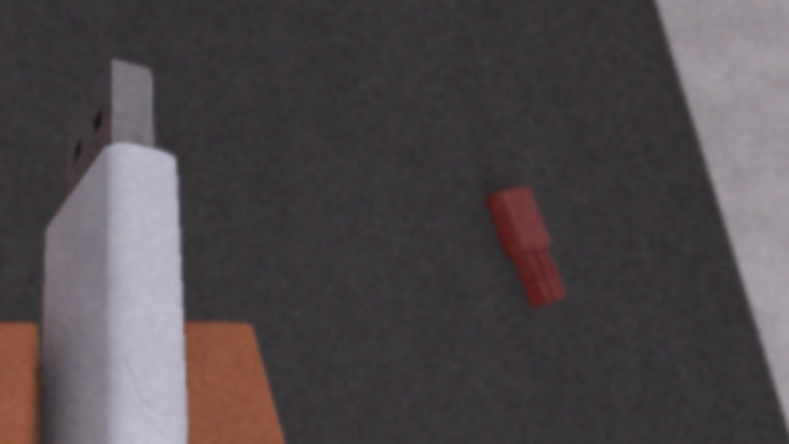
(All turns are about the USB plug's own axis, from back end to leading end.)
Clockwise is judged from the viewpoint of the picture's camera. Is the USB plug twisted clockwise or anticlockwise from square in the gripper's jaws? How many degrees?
Clockwise, 23°

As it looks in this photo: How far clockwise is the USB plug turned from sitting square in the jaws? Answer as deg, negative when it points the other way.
23
